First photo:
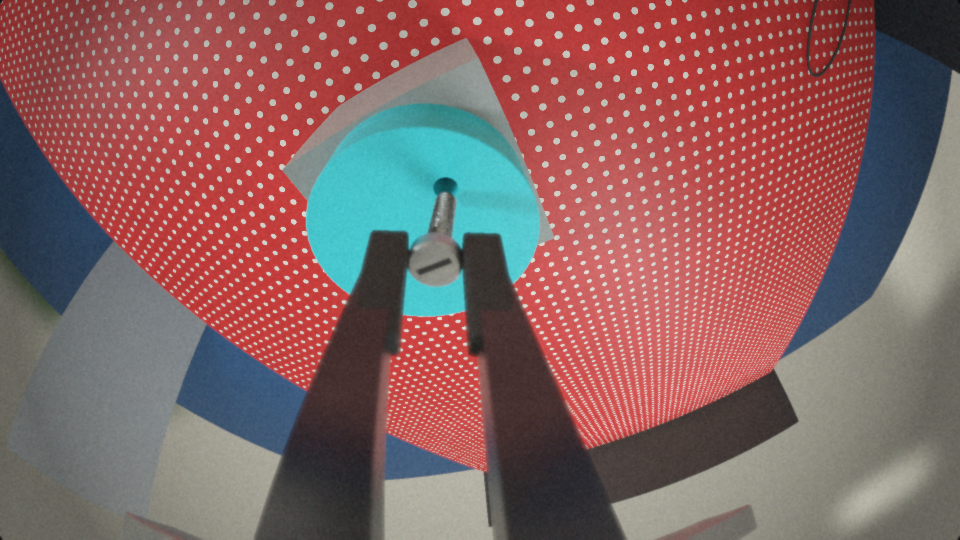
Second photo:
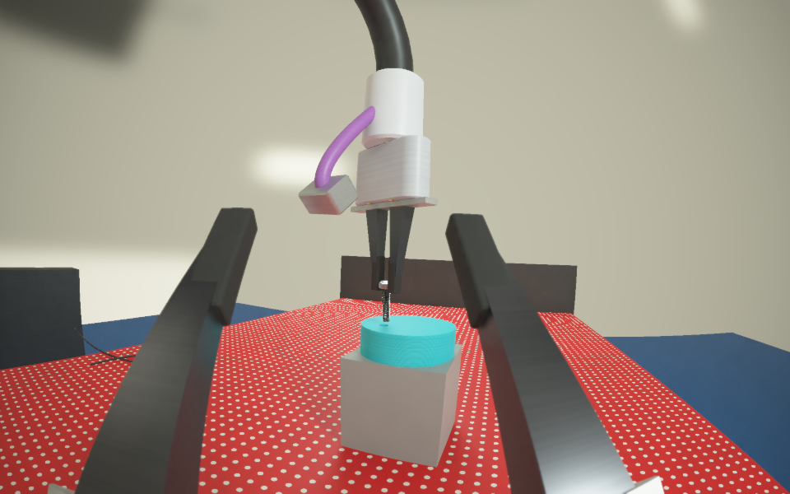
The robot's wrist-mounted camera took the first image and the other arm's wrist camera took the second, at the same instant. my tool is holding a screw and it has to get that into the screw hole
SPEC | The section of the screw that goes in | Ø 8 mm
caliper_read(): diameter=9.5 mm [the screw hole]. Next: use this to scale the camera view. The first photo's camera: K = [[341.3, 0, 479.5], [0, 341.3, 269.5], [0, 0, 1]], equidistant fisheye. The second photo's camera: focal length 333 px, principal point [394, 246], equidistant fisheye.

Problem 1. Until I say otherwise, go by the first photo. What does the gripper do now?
Tilt the screw's rear end 5 degrees to the right and 7 degrees away from the viewer, pivoting on its leading end. Move the screw 0.32 cm toward the viewer. Then slide it straight in.
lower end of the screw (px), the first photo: [446, 201]
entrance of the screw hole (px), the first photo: [445, 188]
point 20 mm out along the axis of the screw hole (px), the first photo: [445, 218]
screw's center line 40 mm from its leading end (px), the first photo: [434, 264]
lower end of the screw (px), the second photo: [386, 320]
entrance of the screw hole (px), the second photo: [383, 325]
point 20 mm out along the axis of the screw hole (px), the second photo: [384, 306]
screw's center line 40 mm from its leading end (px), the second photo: [386, 283]
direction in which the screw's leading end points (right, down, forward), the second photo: [-0.01, 0.99, 0.13]
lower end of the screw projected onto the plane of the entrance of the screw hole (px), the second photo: [386, 324]
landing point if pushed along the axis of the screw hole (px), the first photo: [446, 195]
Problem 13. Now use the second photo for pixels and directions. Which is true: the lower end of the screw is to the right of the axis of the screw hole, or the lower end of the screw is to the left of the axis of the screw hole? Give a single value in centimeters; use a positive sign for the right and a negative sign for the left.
+0.22
